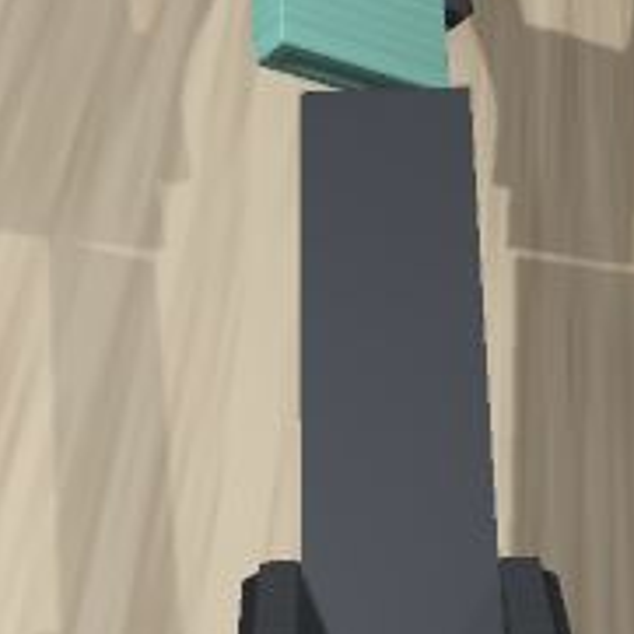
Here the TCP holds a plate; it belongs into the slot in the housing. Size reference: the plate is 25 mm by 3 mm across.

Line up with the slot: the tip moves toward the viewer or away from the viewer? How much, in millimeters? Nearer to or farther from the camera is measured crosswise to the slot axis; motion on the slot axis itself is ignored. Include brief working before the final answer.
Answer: Tip at (384, 93), slot at (355, 80)
Gap along the axis ≈ 1.5 mm
Pushed straight in, it lands at (384, 84)
Its miss has a component of 6.1 px away from the viewer
Scale that way ≈ 3.23 px/mm
Offset = 6.1 / 3.23 = 1.9 mm
Final answer: Toward, 1.9 mm

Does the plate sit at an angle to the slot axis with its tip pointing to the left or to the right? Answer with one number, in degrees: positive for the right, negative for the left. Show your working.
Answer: Tip at (384, 93)
50 mm back along its center line: (395, 424)
If it were straight, that would be at (401, 429)
The difference has a component of 6.4 px to the left
At about 7.43 px/mm, that's 6.4 / 7.43 = 0.9 mm
Its tail end leans asin(0.9 / 50) = 1° that way, so its tip points to the right
Final answer: 1

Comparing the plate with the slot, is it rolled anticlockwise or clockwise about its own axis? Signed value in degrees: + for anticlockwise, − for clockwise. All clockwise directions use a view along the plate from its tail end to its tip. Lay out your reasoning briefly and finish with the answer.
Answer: Across its tip, its midline runs from (299, 96) to (469, 90)
Matched to the slot, that would run from (313, 67) to (449, 117)
So it's rolled about 37° anticlockwise
Final answer: 37

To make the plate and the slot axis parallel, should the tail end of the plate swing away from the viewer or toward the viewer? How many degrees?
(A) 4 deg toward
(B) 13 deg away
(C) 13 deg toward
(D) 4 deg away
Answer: D

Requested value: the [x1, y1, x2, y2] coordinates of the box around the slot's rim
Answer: [273, 51, 430, 105]

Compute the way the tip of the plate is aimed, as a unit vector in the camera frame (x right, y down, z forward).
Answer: [-0.02, -0.95, 0.31]

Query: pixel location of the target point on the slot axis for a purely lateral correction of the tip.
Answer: (355, 89)
